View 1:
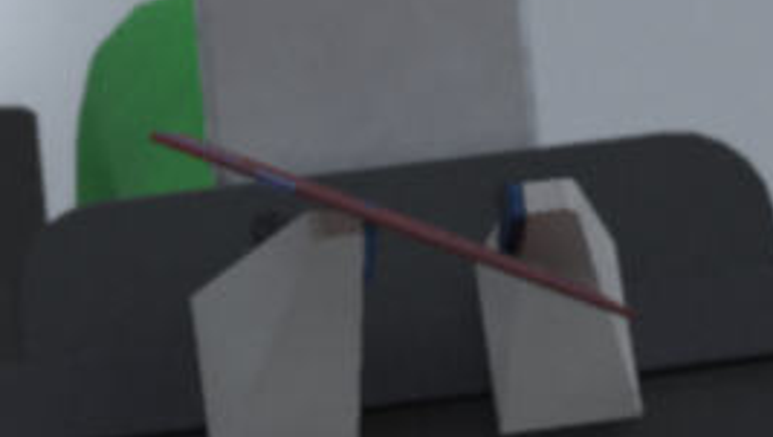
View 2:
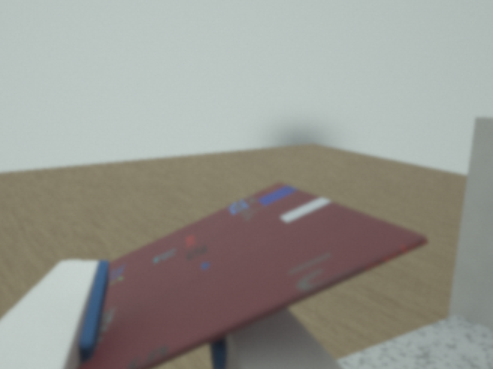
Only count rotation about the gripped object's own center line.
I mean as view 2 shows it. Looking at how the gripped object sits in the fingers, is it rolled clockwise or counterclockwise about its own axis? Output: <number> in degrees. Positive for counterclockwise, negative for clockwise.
+27.5
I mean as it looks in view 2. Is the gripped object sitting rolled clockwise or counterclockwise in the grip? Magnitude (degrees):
counterclockwise, 27.5 deg
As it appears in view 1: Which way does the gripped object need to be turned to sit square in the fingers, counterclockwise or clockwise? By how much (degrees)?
counterclockwise, 27.5 deg
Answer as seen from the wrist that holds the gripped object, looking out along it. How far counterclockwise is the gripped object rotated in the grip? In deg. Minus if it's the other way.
+27.5
